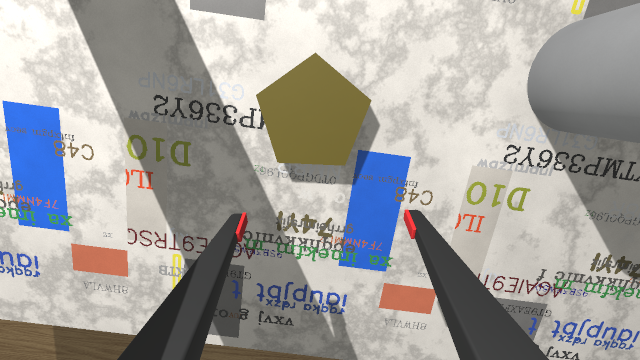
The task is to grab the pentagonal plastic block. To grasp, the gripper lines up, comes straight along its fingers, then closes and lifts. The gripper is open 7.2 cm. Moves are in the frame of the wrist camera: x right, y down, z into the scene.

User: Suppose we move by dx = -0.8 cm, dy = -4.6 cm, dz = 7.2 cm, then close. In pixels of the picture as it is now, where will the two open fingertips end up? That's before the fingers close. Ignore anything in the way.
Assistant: (259, 137) and (363, 135)

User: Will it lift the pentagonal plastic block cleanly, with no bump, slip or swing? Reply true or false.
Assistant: true

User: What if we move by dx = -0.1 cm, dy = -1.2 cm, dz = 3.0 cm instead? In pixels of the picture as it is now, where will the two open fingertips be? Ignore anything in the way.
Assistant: (258, 189) and (387, 186)

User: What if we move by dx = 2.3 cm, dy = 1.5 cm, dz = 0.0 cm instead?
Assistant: (296, 250) and (453, 247)

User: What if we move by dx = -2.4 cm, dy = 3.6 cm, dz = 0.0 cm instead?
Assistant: (195, 294) and (351, 292)

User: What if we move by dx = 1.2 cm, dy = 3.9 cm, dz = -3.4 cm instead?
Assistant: (257, 338) and (463, 336)
